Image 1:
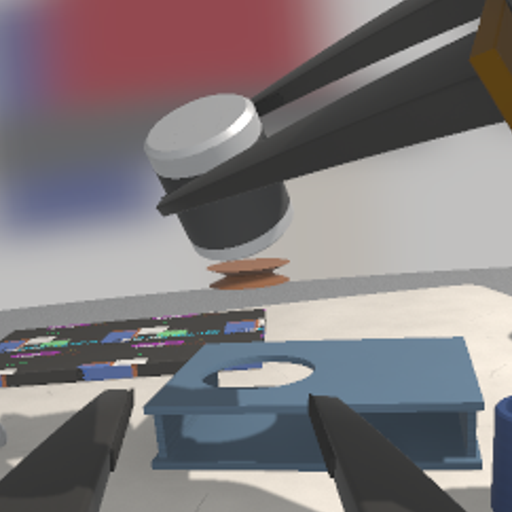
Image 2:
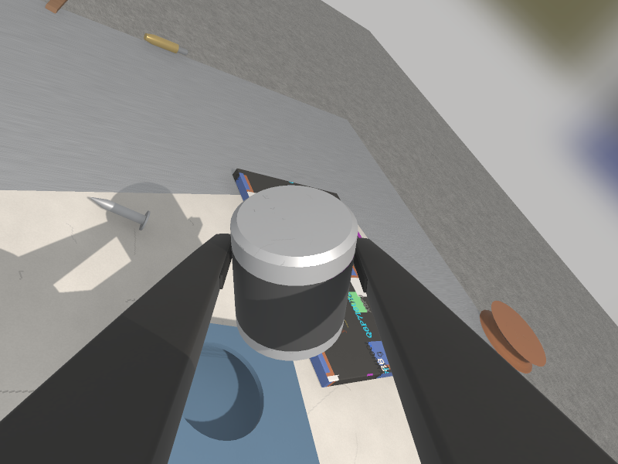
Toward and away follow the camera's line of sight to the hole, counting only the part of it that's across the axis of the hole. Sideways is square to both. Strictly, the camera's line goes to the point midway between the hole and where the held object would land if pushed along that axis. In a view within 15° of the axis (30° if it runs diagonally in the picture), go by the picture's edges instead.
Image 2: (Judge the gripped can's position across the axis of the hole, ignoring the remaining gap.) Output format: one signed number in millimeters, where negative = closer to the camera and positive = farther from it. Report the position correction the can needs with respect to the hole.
1.3

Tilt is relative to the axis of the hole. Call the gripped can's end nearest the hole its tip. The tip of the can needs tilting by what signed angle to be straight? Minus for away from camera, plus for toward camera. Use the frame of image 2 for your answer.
+19.9°

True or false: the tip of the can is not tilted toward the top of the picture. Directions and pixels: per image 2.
True

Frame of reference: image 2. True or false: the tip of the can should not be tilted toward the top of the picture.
False

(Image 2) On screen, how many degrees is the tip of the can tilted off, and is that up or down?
26.7°, down
